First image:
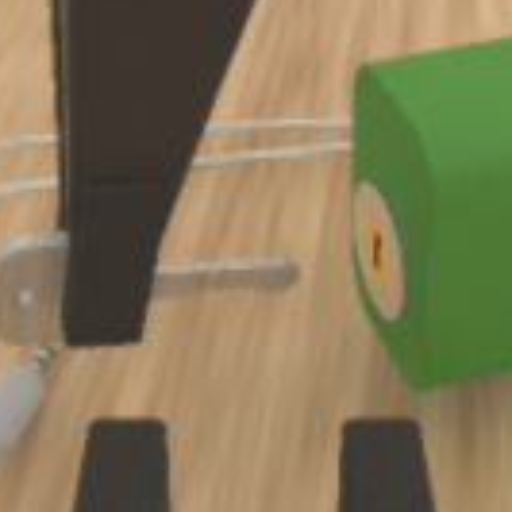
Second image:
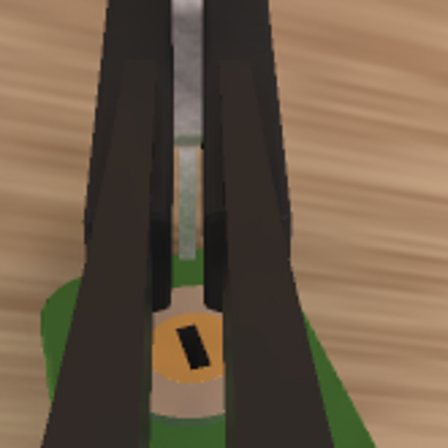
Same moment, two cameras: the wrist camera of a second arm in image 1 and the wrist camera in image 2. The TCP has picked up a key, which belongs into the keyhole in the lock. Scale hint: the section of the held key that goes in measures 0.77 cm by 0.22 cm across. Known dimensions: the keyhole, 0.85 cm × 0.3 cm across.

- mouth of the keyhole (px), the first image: (377, 251)
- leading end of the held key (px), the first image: (298, 274)
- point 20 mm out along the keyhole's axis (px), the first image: (272, 273)
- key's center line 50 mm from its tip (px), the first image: (20, 291)
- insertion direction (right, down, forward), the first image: [0.96, -0.21, 0.19]
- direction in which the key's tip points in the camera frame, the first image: [0.96, -0.07, 0.28]
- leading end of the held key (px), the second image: (187, 252)
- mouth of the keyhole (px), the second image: (193, 346)
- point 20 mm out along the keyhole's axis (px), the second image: (185, 230)
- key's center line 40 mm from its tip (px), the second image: (187, 18)
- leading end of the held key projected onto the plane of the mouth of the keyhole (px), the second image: (193, 337)
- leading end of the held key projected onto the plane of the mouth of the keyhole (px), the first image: (376, 257)
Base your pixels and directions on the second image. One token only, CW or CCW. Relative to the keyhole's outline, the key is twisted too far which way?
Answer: CW
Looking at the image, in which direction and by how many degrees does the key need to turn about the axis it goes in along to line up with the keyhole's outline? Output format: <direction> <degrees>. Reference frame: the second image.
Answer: counterclockwise 15.6
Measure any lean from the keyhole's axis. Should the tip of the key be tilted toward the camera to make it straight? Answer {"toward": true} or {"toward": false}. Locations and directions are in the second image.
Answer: {"toward": true}
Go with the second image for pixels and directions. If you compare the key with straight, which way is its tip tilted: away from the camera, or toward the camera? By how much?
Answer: Away from the camera, 9.1 degrees
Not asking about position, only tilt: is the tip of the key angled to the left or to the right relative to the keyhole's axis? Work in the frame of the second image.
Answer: left
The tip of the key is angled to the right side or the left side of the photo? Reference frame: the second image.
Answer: It is angled to the left side.
